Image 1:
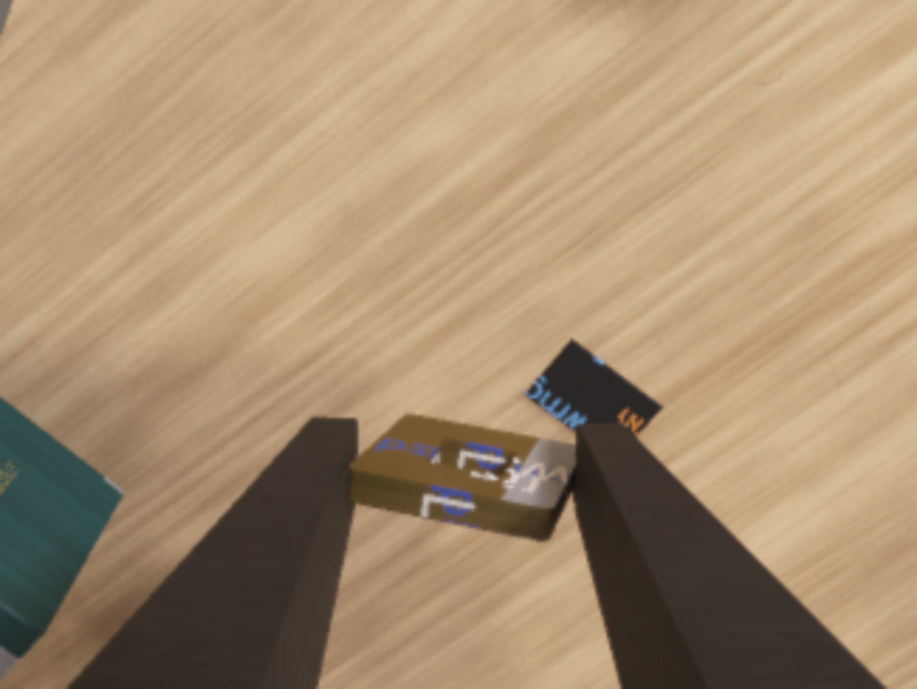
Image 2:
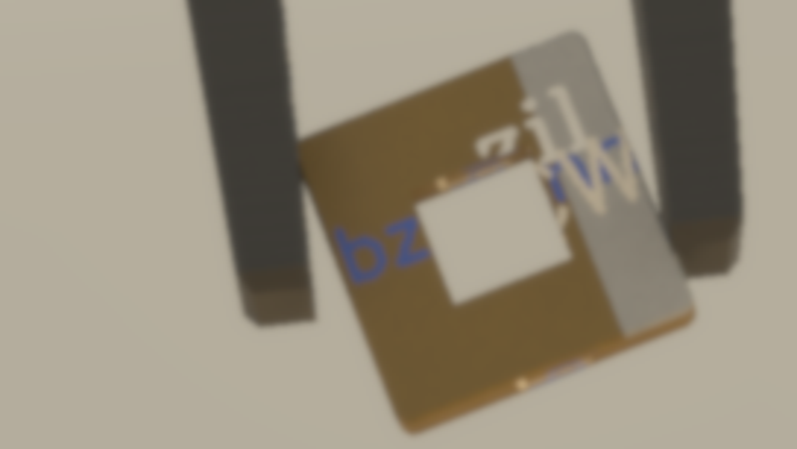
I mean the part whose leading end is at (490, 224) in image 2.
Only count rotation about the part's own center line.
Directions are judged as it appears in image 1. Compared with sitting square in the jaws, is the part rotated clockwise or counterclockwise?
clockwise

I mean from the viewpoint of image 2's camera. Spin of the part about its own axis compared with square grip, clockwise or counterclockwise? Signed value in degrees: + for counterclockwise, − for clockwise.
15

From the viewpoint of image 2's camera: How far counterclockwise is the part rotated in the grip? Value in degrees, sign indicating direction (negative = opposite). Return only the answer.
15
